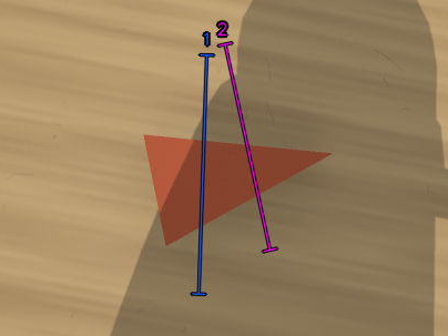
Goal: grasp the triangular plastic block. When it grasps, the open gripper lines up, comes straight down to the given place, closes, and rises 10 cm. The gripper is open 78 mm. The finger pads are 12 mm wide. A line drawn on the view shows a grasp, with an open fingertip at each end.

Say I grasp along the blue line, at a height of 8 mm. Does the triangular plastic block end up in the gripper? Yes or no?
Yes
